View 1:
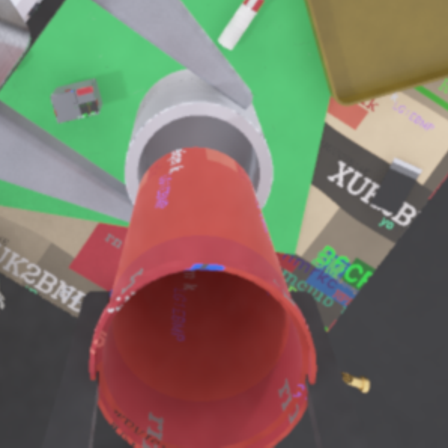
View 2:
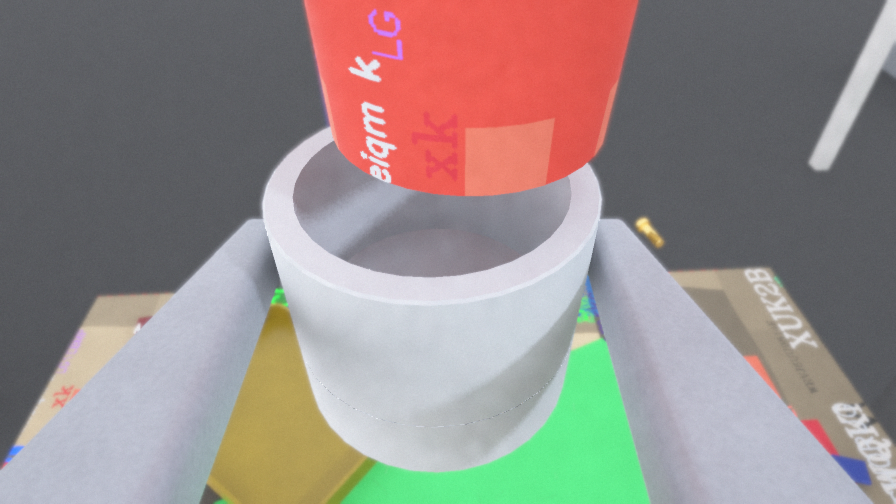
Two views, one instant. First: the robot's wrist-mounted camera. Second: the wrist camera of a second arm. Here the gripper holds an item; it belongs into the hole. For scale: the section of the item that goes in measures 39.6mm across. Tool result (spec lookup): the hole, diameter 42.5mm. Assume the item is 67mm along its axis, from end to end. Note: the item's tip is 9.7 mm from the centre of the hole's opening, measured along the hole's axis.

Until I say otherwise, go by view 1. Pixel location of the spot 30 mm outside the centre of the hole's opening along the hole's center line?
(201, 221)
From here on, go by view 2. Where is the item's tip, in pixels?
(467, 116)
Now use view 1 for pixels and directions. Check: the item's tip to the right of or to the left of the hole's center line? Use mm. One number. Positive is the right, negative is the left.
-1.4
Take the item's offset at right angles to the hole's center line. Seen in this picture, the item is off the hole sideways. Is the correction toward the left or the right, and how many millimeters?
Toward the right, 1.4 mm
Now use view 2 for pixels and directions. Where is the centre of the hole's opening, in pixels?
(432, 181)
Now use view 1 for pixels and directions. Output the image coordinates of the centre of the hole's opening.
(198, 174)
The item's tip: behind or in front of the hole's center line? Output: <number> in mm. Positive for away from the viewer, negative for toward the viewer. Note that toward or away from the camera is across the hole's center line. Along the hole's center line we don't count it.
5.8
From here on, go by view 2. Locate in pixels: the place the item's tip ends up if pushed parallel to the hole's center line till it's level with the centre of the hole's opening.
(466, 172)
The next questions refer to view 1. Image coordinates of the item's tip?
(195, 204)
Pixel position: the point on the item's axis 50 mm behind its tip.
(200, 311)
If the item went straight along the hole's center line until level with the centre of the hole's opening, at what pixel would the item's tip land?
(195, 190)
